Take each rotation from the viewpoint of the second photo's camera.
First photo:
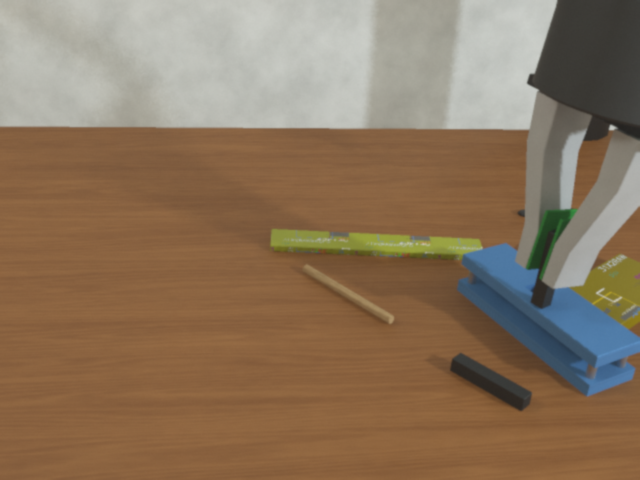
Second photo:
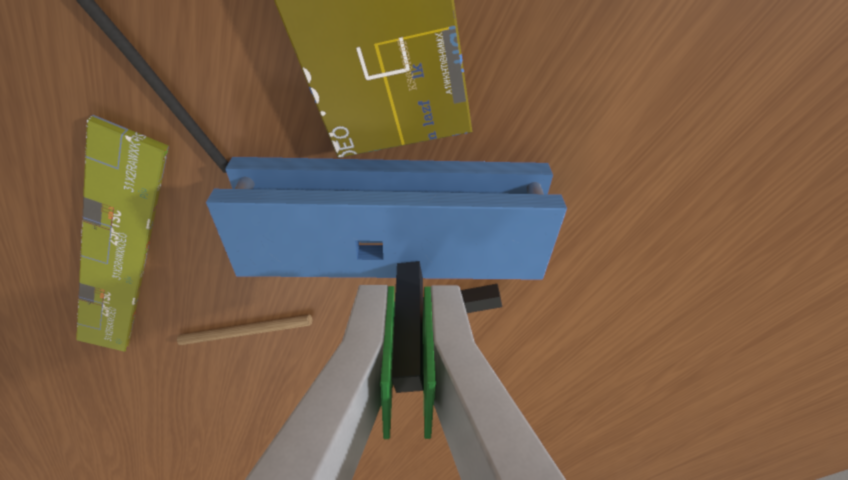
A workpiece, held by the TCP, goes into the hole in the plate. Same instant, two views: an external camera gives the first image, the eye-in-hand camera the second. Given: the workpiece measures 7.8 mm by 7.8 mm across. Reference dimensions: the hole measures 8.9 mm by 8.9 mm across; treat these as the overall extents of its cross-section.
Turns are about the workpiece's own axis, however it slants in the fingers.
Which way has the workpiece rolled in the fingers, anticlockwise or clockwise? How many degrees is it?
Anticlockwise, 10°
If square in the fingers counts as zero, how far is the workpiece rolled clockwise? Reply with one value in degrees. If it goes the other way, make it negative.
-10
